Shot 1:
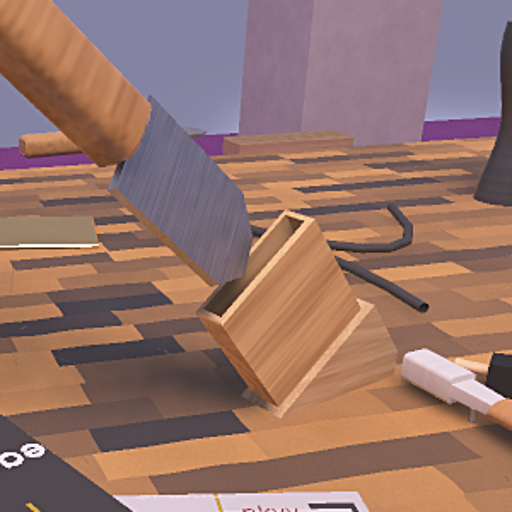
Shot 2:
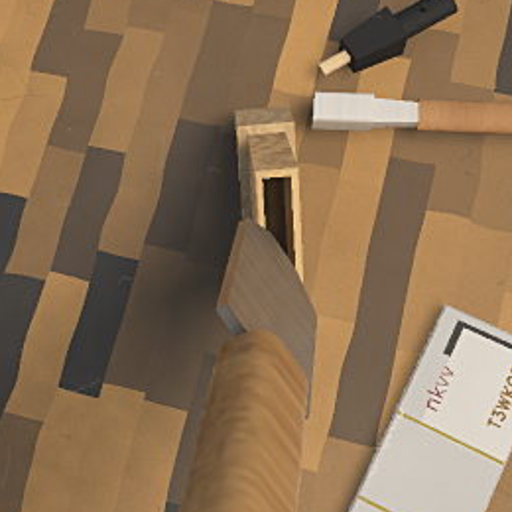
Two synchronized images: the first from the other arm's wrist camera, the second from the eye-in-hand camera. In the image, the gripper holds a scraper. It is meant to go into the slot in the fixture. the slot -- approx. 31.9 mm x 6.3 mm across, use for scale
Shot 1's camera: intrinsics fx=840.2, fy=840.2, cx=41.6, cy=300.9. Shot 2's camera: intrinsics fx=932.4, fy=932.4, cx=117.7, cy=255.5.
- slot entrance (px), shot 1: [253, 264]
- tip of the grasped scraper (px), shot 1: [246, 257]
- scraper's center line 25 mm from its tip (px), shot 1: [183, 194]
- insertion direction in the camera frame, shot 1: [0.54, 0.60, 0.59]
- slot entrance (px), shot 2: [280, 245]
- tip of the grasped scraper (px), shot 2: [281, 253]
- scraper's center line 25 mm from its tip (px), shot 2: [272, 311]
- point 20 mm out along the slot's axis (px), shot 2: [287, 277]
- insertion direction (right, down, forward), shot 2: [0.09, -0.34, 0.94]
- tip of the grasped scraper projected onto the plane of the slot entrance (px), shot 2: [280, 247]
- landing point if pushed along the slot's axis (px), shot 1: [252, 266]
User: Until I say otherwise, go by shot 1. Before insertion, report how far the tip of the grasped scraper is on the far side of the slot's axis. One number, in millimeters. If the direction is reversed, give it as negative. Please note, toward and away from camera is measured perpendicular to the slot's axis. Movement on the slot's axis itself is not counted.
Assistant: 0
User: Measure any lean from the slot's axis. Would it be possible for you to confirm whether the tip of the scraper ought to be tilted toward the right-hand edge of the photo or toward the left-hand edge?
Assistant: It ought to be tilted toward the left-hand edge.
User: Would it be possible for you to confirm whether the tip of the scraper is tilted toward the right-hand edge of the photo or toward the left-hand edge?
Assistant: It is tilted toward the right-hand edge.
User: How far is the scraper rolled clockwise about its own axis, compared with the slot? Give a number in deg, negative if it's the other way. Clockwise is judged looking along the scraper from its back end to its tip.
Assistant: -29
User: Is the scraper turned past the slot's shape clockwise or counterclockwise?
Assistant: counterclockwise
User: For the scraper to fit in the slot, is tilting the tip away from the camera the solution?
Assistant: Yes
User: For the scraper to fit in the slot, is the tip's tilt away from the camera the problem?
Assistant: No
